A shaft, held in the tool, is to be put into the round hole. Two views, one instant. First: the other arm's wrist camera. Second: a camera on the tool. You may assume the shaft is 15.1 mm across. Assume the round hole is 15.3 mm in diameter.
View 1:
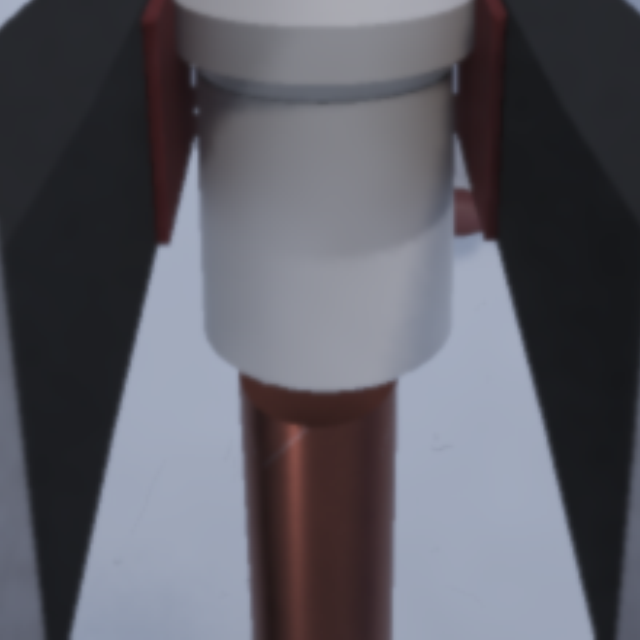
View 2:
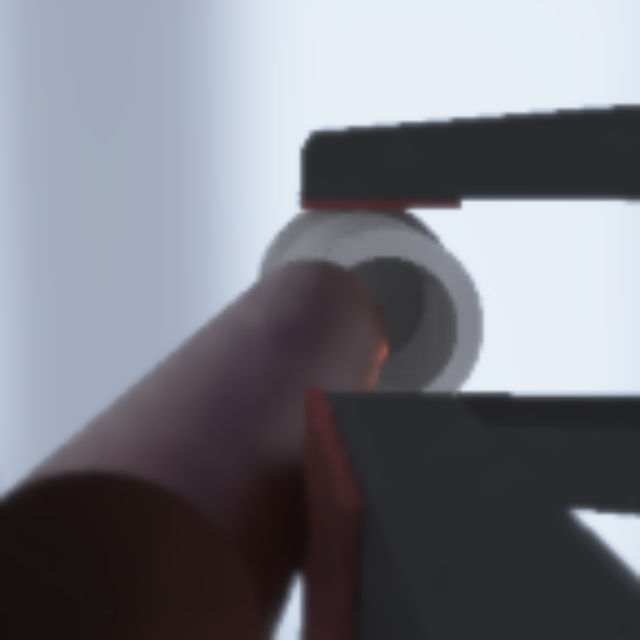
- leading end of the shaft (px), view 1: (318, 363)
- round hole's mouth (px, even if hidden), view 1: (328, 319)
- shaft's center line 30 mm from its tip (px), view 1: (321, 584)
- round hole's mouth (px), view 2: (385, 329)
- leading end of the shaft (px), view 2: (311, 335)
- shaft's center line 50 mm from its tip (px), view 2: (231, 446)
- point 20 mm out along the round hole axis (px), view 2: (414, 362)
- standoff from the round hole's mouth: 9.6 mm
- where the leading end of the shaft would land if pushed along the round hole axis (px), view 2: (302, 320)
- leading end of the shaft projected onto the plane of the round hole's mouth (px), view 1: (316, 269)
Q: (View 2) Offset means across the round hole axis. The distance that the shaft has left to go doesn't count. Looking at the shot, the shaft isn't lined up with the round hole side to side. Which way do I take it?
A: Right
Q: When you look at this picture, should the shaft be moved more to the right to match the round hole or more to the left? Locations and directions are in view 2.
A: right
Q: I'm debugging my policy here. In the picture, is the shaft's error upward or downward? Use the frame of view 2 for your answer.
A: Upward
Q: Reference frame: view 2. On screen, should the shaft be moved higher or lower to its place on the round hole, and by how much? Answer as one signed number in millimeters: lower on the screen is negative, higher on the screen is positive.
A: -1.0 mm
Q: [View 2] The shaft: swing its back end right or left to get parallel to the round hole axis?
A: right
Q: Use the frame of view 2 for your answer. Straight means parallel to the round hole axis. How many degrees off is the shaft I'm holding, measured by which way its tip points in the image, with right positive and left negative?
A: 11°
